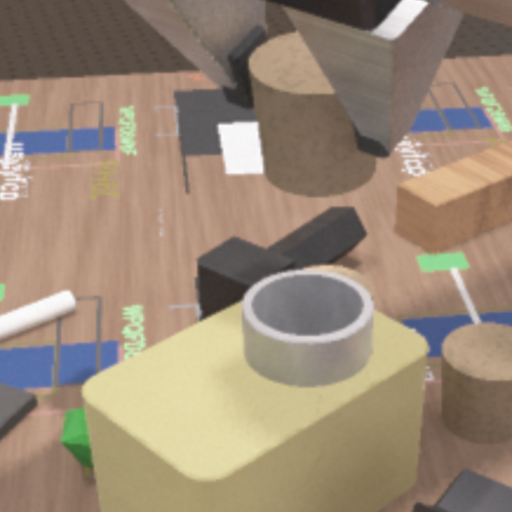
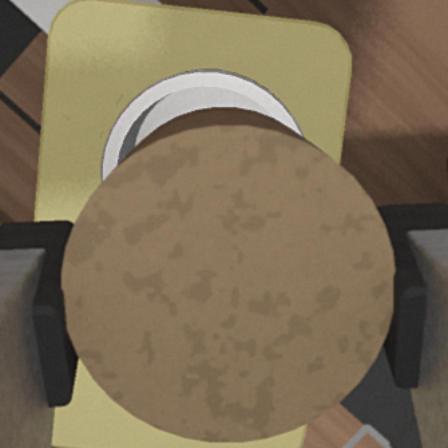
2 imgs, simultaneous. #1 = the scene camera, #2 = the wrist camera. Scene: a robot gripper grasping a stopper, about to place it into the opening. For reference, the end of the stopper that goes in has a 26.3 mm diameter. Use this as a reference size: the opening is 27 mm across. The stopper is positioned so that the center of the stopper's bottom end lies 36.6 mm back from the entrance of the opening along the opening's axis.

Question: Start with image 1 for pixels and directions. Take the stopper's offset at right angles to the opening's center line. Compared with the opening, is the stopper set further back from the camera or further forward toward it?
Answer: Further forward
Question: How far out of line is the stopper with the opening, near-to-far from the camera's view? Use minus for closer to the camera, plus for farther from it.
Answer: -2 mm
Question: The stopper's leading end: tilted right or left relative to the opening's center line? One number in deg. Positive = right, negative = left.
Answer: +1
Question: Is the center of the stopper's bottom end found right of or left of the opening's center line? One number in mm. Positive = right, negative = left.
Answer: +2
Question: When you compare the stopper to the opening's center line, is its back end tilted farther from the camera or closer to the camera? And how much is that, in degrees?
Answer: 5 degrees closer
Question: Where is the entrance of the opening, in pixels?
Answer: (307, 304)
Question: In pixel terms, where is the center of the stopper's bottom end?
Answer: (319, 166)
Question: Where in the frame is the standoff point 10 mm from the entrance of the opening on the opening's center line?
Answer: (307, 267)
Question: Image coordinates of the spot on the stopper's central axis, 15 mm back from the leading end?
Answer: (318, 102)
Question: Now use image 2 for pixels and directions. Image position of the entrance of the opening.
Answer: (206, 176)
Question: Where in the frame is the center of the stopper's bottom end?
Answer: (223, 218)
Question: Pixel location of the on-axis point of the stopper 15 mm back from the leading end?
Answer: (227, 259)
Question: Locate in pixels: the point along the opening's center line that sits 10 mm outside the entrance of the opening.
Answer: (203, 186)
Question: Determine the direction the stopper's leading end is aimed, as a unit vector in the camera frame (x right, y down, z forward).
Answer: [-0.04, -0.23, 0.97]
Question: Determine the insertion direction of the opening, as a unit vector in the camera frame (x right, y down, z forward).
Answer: [-0.01, -0.15, 0.99]
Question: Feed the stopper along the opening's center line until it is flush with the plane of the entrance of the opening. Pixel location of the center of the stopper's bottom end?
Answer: (226, 175)
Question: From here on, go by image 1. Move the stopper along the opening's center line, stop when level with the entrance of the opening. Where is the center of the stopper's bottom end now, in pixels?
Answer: (317, 308)
